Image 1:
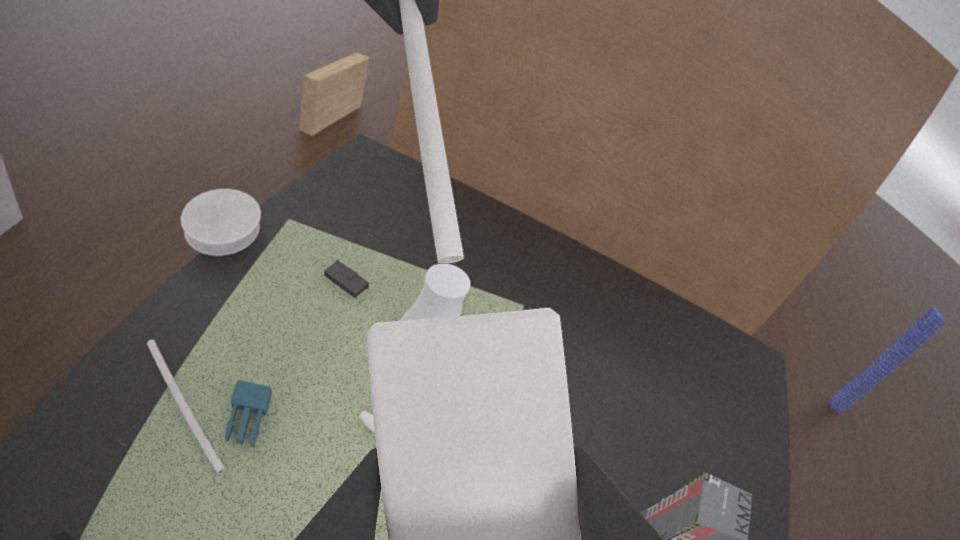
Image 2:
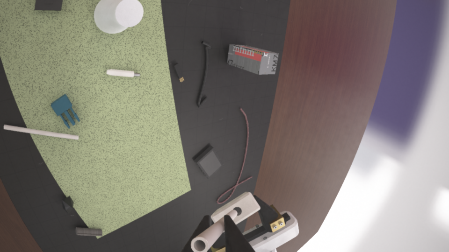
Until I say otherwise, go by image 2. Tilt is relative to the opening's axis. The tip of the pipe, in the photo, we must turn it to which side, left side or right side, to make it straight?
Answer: left

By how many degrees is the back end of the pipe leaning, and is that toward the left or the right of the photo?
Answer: 5.0°, toward the left.

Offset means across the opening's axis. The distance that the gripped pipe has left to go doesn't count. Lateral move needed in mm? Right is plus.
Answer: 3 mm

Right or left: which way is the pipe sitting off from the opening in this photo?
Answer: left
